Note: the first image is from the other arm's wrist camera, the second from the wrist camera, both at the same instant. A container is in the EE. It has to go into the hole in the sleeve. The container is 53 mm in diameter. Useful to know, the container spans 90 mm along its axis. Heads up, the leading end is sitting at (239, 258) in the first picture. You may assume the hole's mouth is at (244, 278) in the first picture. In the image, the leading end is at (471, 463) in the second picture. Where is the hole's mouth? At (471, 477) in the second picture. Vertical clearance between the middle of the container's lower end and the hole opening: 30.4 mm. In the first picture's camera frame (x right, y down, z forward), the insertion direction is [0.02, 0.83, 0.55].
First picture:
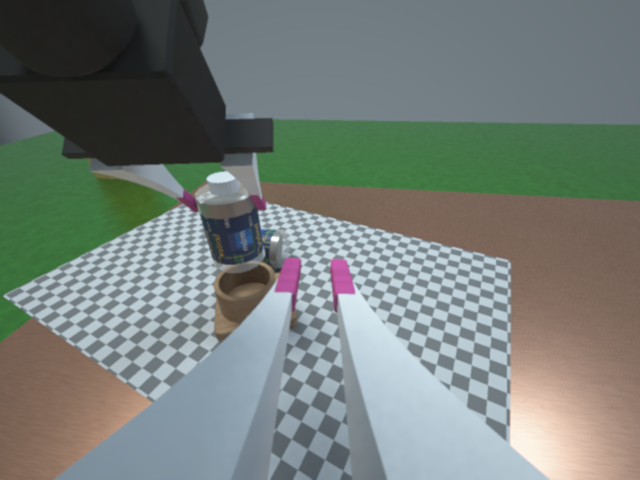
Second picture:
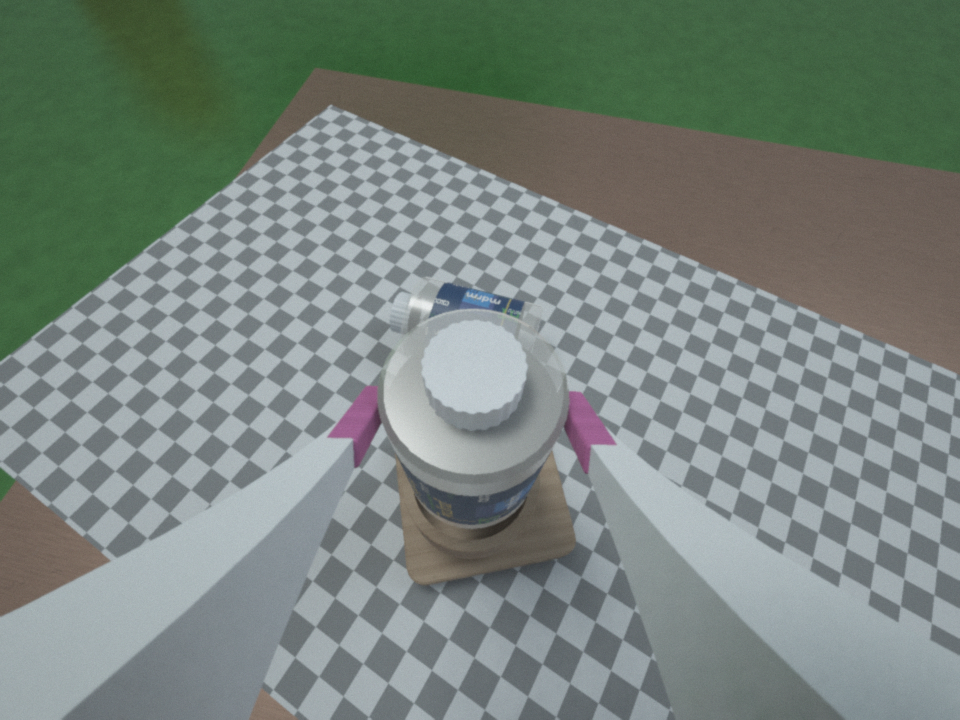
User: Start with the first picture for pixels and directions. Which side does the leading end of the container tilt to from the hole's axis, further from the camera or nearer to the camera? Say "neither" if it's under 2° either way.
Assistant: neither
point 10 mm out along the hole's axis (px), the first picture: (243, 272)
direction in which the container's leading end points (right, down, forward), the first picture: [0.02, 0.83, 0.56]
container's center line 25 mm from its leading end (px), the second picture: (472, 445)
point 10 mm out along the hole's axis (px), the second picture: (471, 472)
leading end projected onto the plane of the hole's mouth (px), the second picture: (471, 480)
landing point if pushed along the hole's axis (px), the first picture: (244, 279)
